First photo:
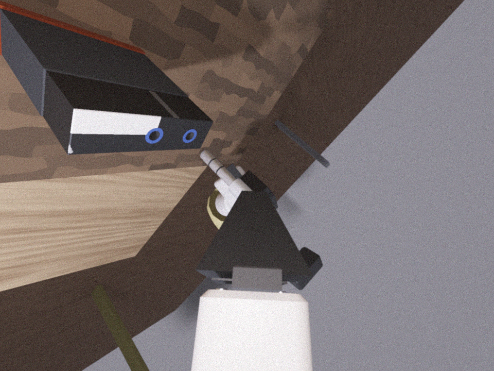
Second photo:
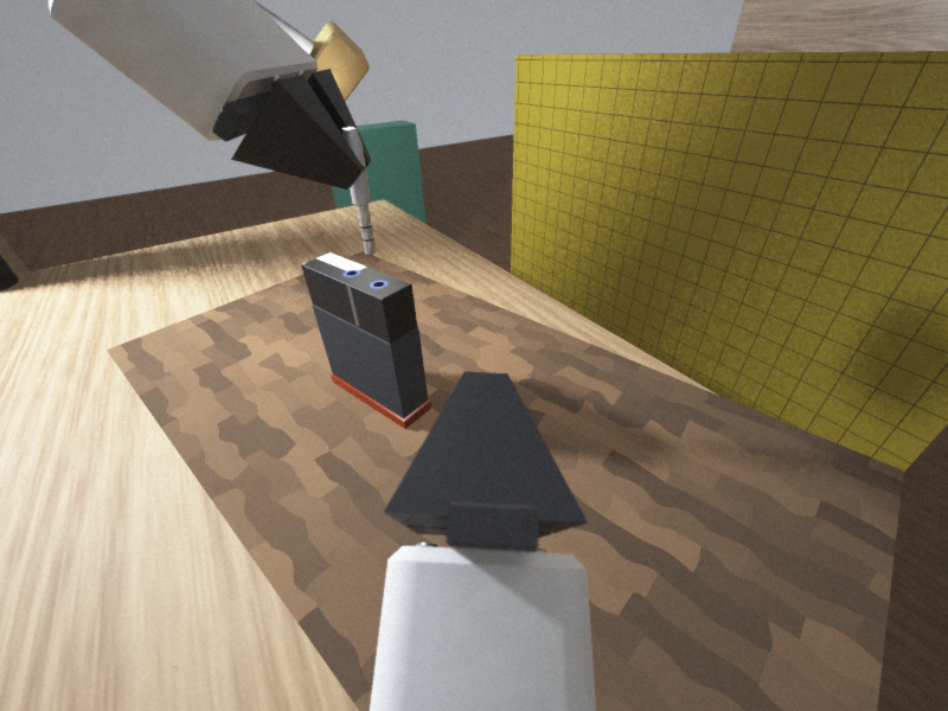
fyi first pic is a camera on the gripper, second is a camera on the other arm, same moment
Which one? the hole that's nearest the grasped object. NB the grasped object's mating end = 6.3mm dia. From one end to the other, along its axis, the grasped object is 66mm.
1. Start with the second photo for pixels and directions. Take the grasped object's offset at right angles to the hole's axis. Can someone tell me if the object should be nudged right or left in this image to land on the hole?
It should be nudged right.
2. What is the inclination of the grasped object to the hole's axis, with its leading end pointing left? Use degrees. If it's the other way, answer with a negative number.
1
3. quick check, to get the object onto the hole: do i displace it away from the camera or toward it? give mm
toward the camera, 2.8 mm
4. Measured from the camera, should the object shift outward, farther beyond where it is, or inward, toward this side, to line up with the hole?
Inward
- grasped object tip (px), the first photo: [203, 153]
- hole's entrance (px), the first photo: [189, 136]
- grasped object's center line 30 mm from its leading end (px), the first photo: [234, 184]
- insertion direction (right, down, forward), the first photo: [-0.66, -0.68, 0.33]
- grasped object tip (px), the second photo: [370, 254]
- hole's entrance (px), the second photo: [378, 284]
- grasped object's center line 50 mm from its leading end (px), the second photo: [355, 163]
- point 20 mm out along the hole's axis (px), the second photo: [373, 253]
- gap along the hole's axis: 0.0186 m
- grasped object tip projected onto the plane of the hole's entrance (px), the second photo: [376, 282]
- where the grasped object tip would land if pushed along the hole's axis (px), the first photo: [186, 135]
